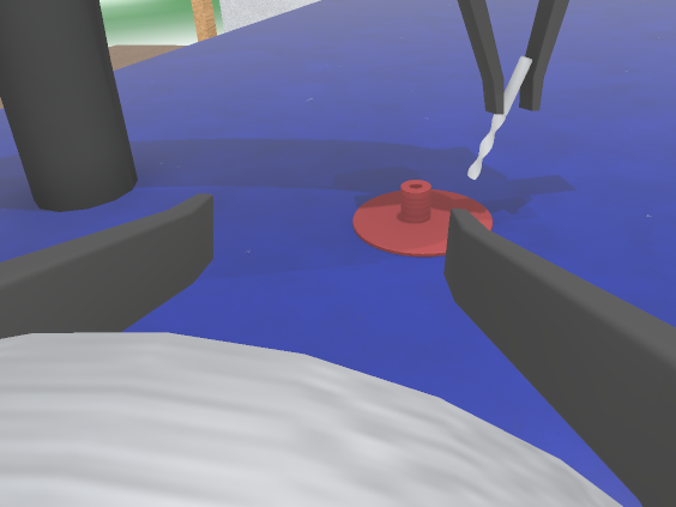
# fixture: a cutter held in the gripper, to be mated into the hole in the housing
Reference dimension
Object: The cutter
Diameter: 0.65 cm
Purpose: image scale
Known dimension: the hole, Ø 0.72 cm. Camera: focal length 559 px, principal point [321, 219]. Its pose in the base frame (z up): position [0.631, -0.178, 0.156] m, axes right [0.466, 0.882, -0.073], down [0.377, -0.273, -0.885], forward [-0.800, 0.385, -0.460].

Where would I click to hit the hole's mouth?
[415, 185]

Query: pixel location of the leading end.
[471, 177]

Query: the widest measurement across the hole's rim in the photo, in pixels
13 px

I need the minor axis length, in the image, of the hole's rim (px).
5 px

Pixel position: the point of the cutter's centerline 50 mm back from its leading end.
[510, 94]

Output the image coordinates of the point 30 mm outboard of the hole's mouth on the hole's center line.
[416, 135]

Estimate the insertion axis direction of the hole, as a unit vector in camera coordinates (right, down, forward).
[0.07, 0.88, 0.46]

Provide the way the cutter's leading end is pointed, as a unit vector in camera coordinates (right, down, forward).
[-0.31, 0.87, 0.38]

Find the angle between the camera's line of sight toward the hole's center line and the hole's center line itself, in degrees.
66°

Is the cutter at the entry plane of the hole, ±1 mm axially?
Yes

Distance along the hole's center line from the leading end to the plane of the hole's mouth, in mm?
0.8 mm

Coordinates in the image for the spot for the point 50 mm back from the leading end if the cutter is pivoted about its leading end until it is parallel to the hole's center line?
[476, 90]

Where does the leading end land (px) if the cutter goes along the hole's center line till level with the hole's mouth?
[471, 178]

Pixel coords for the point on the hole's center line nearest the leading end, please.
[415, 184]

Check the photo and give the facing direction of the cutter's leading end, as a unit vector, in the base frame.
[-0.12, -0.37, -0.92]

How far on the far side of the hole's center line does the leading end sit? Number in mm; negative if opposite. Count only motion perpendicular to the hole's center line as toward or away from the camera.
10.5

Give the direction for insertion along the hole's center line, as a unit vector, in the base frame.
[0.00, 0.00, -1.00]

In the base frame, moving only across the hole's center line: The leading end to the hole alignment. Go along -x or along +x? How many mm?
-x, 11.4 mm

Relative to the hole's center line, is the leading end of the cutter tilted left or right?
Left

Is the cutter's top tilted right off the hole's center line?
Yes

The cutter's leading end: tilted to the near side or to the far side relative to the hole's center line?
Near side

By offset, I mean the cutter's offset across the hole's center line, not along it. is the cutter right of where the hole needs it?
yes
